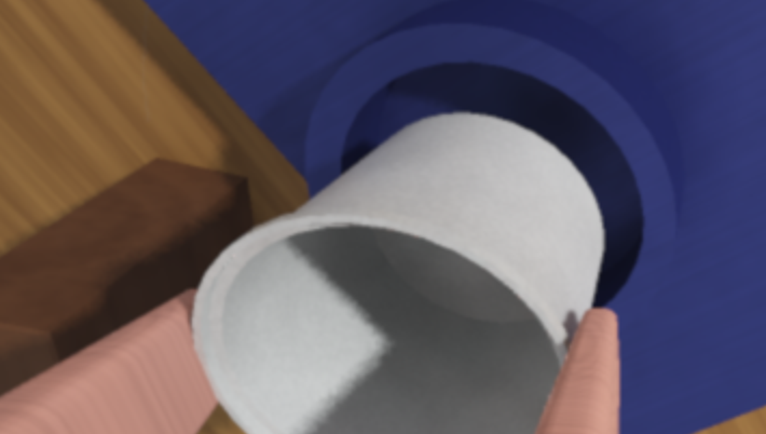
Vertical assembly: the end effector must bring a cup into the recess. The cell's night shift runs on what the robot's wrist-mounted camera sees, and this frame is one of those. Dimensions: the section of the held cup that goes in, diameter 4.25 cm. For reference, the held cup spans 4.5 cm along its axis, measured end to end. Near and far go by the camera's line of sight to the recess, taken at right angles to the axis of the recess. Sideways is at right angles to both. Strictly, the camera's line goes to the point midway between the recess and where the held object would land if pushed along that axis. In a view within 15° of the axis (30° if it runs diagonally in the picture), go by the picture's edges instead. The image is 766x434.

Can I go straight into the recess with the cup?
Yes. It's lined up and straight, so push it straight in.
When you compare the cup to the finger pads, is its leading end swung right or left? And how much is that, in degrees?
0°
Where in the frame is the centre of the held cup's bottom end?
(485, 227)
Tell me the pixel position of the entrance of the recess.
(495, 212)
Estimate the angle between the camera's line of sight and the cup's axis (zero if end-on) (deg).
33°
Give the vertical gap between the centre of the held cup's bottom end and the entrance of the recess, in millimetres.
6 mm
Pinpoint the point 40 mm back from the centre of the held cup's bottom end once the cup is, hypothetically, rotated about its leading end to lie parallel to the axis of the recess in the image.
(405, 360)
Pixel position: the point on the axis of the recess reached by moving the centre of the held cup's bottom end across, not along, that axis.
(485, 227)
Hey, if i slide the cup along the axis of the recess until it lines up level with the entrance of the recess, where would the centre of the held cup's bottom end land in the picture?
(495, 212)
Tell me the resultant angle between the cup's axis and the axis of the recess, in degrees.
0°
